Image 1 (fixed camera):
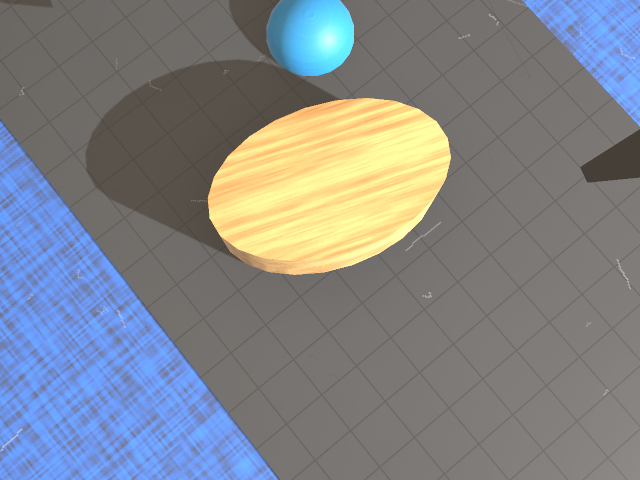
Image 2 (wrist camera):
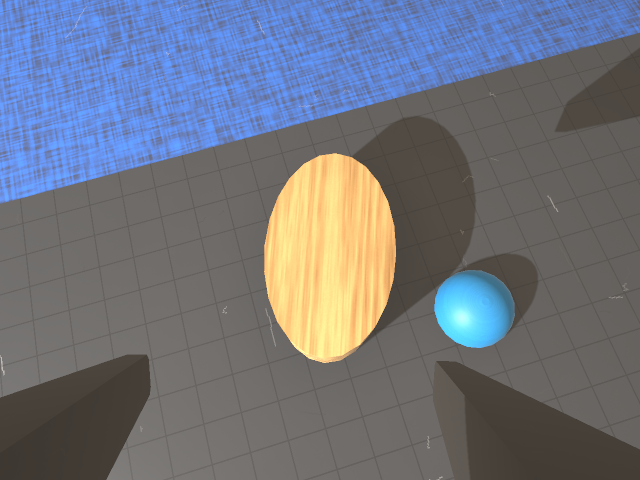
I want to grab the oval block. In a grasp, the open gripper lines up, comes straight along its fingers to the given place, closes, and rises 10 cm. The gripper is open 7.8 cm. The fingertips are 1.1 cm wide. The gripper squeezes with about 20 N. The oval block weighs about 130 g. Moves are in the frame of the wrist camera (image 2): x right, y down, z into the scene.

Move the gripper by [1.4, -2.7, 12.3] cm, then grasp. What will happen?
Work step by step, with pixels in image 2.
Open fingertips: [258, 257] and [403, 259]
Their height above the table: 2.5 cm
Way in: clear.
The fingers overlap it by 2.0 cm from their tips.
Width at the pads: 6.6 cm
Once gripped, the pads press on it head-on.
Weight: about 130 g
Center of mass: [329, 258]
The pads can hold that.
Answer: It's held firmly, and lifts cleanly.

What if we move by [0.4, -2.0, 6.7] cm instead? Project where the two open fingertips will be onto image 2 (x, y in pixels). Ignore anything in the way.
[218, 279] and [405, 282]

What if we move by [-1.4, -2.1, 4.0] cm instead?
[150, 284] and [366, 288]
